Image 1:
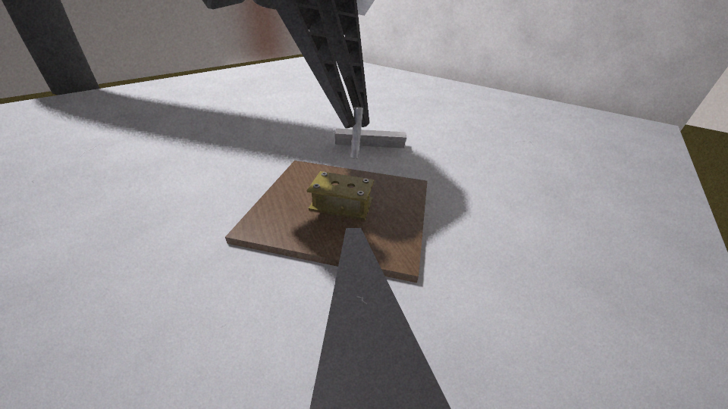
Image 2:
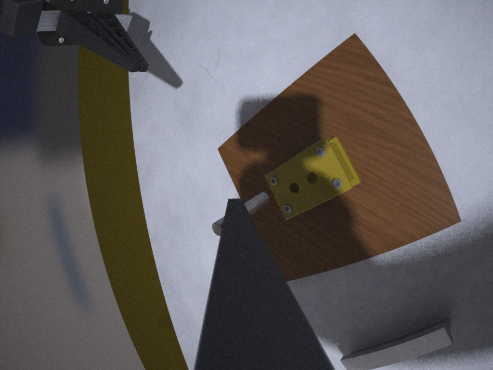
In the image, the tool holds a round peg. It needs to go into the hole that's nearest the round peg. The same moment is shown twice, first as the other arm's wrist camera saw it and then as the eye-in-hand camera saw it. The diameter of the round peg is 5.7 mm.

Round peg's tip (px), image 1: x=354, y=157
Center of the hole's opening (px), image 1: x=351, y=185
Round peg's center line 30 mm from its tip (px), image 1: x=358, y=113
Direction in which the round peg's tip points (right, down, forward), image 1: [-0.10, 0.88, 0.46]
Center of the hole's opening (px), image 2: x=294, y=188
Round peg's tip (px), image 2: x=264, y=197
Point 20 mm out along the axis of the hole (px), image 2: x=273, y=195
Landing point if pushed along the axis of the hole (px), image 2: x=290, y=188
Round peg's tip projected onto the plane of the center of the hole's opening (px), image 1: x=353, y=186
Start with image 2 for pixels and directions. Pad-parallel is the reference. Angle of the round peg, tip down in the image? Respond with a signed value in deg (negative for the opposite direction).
0.0
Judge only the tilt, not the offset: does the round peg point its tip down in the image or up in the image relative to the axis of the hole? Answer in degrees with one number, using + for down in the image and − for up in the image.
-9.3
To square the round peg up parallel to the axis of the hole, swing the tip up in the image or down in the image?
Down
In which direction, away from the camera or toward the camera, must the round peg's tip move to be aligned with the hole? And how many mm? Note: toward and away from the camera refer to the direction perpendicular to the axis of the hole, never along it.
Toward, 2.3 mm
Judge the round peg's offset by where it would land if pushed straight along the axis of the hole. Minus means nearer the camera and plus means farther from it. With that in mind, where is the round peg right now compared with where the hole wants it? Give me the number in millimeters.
+2.3 mm
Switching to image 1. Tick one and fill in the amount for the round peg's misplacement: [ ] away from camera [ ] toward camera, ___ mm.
Toward camera, 1.4 mm
